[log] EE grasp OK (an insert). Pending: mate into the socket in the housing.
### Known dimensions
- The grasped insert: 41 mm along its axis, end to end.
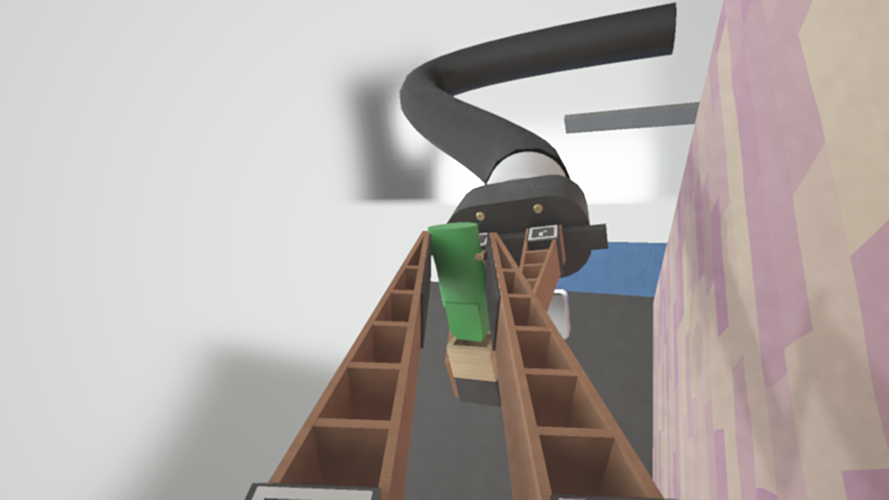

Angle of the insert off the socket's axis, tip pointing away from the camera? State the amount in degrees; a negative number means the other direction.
-2
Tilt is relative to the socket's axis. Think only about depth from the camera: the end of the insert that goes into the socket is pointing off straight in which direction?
Toward the camera
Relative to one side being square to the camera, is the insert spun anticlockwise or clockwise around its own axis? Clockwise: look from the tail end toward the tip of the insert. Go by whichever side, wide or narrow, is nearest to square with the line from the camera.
clockwise
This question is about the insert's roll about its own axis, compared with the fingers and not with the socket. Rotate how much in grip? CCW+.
+28°
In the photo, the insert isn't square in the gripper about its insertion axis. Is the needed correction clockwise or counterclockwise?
Counterclockwise
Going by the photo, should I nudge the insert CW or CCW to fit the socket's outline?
Nudge it 5° CCW.
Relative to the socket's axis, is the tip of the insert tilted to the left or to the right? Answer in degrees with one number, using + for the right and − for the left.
-1
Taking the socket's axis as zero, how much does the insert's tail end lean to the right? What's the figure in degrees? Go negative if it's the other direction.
1
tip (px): (472, 335)
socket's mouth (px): (473, 339)
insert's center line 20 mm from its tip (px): (462, 284)
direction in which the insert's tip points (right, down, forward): [0.19, 0.93, 0.30]
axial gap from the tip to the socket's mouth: 2 mm
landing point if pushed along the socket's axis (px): (473, 339)
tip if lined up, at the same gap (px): (472, 335)
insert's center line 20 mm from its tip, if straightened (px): (461, 285)
